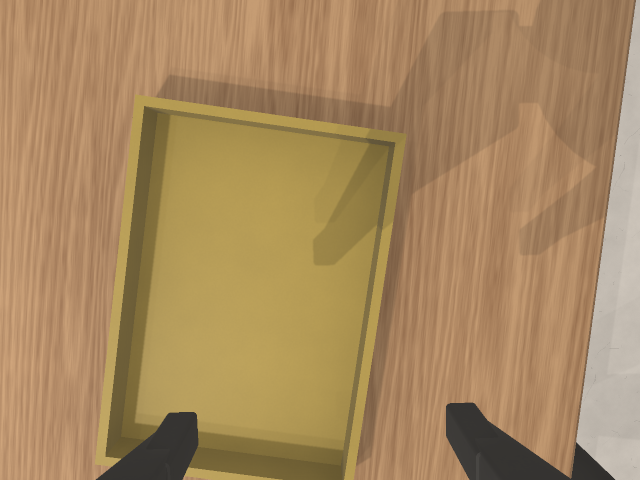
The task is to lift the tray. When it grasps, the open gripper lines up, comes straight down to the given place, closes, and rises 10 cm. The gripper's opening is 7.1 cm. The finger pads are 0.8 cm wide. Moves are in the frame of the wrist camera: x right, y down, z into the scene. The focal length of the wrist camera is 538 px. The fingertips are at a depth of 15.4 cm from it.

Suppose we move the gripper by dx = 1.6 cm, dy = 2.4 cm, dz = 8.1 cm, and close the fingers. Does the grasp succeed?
Yes
